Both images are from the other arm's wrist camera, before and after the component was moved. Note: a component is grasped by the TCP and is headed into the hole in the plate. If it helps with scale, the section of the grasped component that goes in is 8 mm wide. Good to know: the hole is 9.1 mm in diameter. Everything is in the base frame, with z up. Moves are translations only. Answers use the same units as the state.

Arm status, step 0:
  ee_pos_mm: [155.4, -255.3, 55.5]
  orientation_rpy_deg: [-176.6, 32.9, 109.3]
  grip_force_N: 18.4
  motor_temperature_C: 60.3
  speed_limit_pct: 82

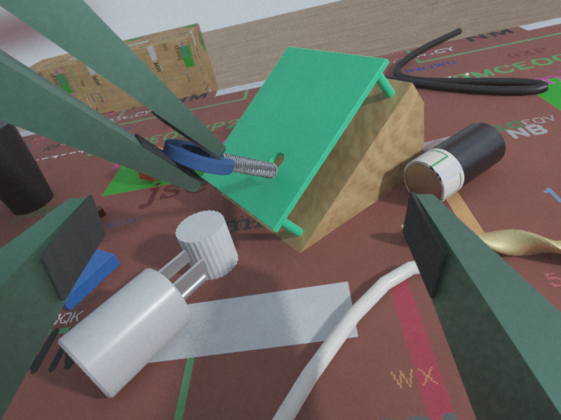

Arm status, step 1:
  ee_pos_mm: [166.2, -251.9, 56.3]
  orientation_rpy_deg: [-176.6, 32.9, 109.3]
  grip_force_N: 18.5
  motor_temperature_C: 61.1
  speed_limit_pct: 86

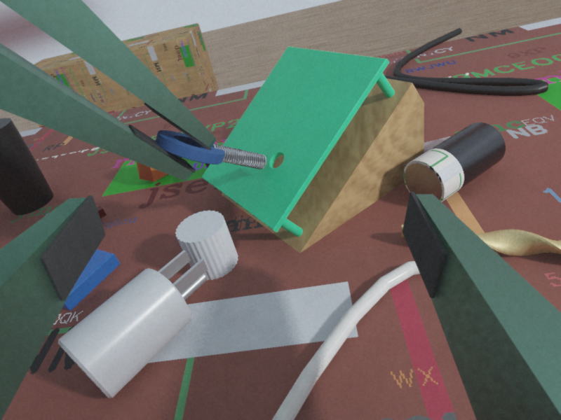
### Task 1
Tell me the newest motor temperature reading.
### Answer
61.1 C

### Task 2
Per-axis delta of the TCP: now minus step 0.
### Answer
[10.8, 3.4, 0.8]

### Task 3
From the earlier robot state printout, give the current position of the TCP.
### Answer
[166.2, -251.9, 56.3]
